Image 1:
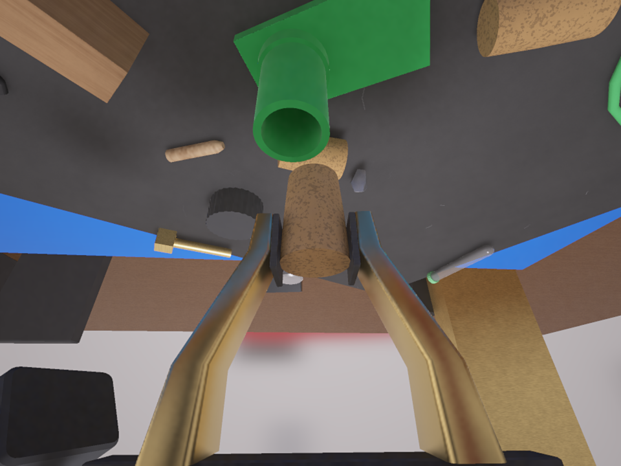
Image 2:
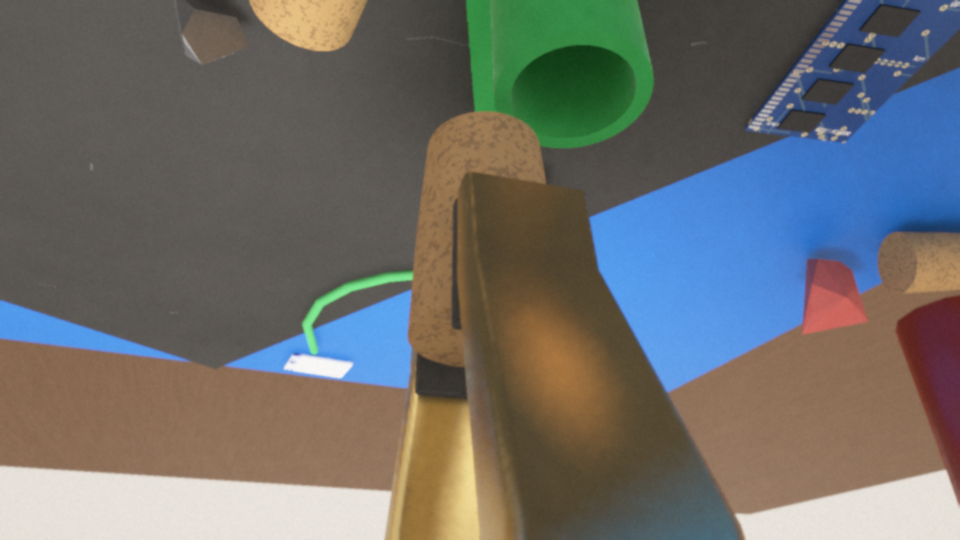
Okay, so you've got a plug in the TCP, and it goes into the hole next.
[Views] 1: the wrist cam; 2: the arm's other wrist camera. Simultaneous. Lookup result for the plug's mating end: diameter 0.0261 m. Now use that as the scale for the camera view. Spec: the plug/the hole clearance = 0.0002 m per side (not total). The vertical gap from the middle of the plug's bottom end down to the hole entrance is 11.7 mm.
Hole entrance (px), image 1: (291, 134)
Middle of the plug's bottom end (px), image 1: (313, 181)
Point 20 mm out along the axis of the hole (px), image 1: (290, 168)
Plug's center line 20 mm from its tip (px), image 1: (314, 216)
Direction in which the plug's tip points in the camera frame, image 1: [-0.01, -0.86, 0.51]
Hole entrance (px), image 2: (572, 95)
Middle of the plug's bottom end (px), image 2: (483, 151)
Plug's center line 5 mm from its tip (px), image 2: (484, 170)
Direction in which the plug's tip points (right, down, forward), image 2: [-0.01, -0.86, 0.51]
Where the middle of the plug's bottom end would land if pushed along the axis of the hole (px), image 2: (482, 110)
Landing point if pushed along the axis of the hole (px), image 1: (312, 162)

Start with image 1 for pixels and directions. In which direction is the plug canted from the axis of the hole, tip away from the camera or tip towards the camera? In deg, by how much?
0 deg

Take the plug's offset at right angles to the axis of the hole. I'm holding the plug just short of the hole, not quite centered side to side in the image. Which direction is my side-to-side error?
Rightward.

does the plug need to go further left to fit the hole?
yes

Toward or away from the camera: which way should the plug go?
Toward the camera

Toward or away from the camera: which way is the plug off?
Away from the camera
